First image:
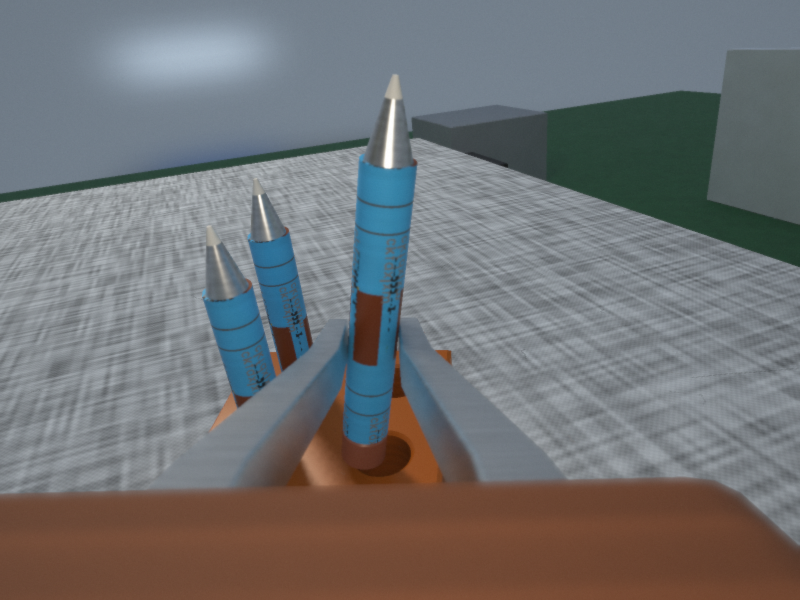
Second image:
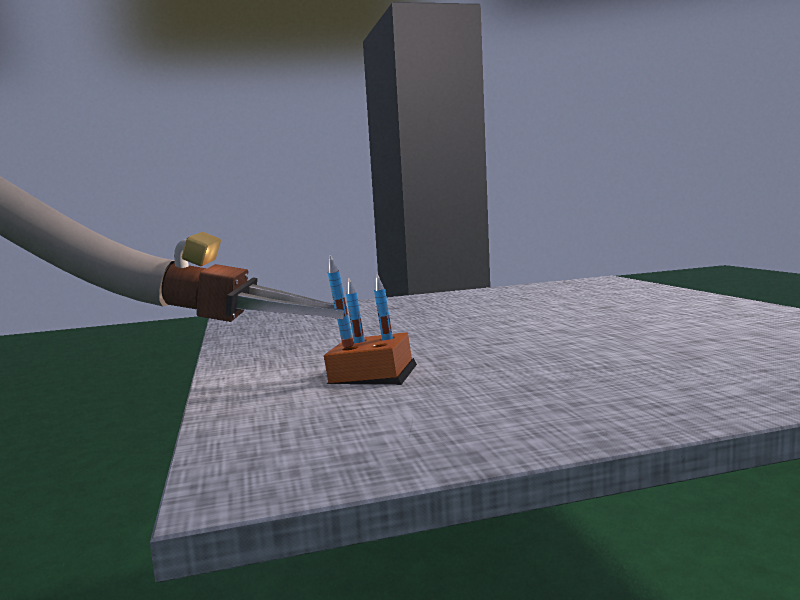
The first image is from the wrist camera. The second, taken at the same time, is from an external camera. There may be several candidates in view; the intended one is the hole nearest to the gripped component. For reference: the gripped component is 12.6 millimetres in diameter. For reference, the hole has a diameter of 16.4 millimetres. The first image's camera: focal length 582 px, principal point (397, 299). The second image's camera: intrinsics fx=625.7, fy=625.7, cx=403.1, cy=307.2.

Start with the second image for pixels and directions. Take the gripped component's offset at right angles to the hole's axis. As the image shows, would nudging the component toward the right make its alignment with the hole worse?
No

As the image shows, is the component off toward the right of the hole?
No

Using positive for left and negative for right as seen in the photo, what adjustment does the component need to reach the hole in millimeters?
-2 mm

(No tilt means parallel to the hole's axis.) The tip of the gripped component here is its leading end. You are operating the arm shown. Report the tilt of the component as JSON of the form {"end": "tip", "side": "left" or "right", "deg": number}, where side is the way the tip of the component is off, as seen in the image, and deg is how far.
{"end": "tip", "side": "right", "deg": 1.7}

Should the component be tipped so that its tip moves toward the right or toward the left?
Its tip should move toward the left.

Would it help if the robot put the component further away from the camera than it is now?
No

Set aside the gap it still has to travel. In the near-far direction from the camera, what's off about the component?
It's too far from the camera.

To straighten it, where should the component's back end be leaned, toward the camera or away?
It should be leaned away from the camera.

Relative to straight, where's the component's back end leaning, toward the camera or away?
It's leaning toward the camera.

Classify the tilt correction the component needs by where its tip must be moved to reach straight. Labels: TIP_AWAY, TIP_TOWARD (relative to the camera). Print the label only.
TIP_TOWARD
